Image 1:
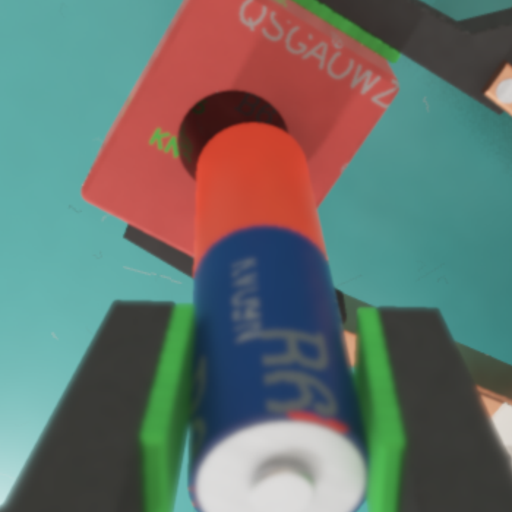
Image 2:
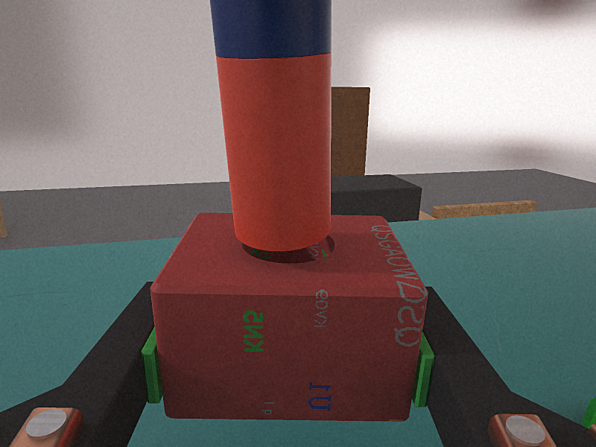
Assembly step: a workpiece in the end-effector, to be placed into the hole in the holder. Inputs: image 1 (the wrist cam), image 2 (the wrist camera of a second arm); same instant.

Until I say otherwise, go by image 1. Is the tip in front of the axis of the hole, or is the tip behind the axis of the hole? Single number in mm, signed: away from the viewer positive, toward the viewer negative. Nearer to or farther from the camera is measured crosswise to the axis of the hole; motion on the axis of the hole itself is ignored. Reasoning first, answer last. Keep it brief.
Image 1: tip at [252, 171], hole at [233, 143]
Image 2: tip at [282, 229], hole at [288, 242]
Let g be the gap along the axis, d the offset away from image 1's camera, and s the offset to the right in image 1
s ≈ 3.3 mm
In image 1 it looks 4.4 mm out along the axis: 0.36 g + 0.93 d - 0.03 s = 4.4
In image 2 it looks 2.6 mm out along the axis: 0.92 g - 0.19 d - 0.35 s = 2.6
Solving: g = 4.7 mm, d = 3.0 mm
So: 3.0
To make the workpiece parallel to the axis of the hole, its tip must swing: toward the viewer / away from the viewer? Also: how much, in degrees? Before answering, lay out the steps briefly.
If it were straight, the workpiece would be seen about 23° from end-on
It's seen about 28° from end-on
Its rear end leans 28 - 23 = 5° away from the viewer, so its tip points toward the viewer
So: 5° away
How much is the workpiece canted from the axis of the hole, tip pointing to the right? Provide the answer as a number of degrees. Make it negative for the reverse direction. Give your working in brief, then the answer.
Tip at [252, 171]
50 mm back along its center line: [271, 378]
If it were straight, that would be at [250, 346]
The difference has a component of 23.3 px to the right
At about 8.9 px/mm, that's 23.3 / 8.9 = 2.6 mm
Its rear end leans asin(2.6 / 50) = 3° that way, so its tip points to the left
So: -3
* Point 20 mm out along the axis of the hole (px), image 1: [230, 192]
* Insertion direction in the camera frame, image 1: [-0.03, -0.39, 0.92]
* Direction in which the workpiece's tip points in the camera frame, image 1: [-0.08, -0.47, 0.88]
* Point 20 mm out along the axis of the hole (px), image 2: [290, 145]
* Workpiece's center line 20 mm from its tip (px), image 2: [277, 125]
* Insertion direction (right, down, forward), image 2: [-0.02, 0.93, 0.36]
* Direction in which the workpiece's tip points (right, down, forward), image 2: [0.03, 0.90, 0.44]
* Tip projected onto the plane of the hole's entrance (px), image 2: [282, 251]
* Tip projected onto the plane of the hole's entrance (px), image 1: [252, 161]
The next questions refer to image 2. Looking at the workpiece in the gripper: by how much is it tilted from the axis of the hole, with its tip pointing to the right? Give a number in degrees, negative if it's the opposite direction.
3
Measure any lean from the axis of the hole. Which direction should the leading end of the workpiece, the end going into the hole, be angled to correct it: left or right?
left
